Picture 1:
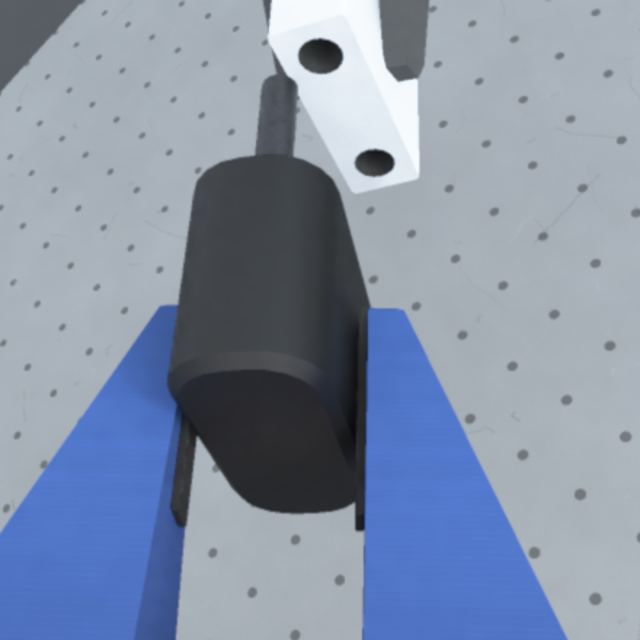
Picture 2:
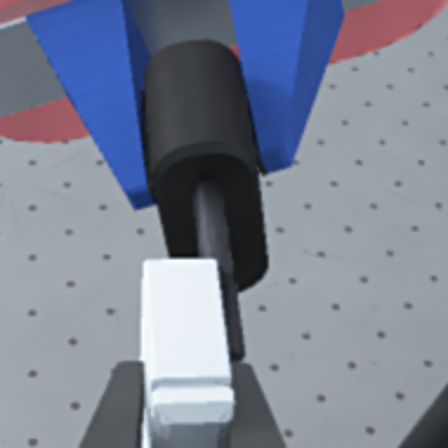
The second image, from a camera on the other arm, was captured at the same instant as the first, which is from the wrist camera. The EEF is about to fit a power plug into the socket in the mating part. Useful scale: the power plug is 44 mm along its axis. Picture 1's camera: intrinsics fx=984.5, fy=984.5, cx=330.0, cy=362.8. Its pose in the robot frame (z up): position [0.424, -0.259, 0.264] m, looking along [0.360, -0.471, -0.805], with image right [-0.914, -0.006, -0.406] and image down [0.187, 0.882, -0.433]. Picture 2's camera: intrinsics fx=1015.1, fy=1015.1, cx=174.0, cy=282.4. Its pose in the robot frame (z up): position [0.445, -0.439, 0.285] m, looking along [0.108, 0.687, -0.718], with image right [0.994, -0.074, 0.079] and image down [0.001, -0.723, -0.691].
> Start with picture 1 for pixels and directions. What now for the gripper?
Roll the power plug 10.7° anticlockwise, as seen from its back end. Shift the power plug 6 mm to the right and 4 mm nearer to the camera. Then push it straight in.

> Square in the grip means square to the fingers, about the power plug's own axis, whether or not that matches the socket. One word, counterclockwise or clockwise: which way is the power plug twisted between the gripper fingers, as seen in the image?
counterclockwise

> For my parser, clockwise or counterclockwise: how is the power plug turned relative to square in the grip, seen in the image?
counterclockwise
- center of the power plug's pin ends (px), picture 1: (297, 142)
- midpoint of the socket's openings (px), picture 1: (349, 113)
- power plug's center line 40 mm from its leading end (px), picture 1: (278, 420)
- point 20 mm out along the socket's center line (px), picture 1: (345, 239)
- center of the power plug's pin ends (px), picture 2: (225, 320)
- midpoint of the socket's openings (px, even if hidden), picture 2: (175, 326)
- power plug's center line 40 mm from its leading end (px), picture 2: (201, 134)
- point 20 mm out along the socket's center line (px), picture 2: (166, 223)
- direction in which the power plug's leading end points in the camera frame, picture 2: [0.07, 0.77, -0.64]
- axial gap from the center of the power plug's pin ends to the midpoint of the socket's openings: 2 mm
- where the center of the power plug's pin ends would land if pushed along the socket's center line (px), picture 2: (226, 329)
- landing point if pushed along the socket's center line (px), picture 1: (298, 133)

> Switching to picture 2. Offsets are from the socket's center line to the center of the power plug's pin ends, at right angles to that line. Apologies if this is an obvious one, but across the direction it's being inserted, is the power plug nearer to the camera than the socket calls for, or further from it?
further

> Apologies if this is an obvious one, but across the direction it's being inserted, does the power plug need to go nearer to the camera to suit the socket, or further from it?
nearer
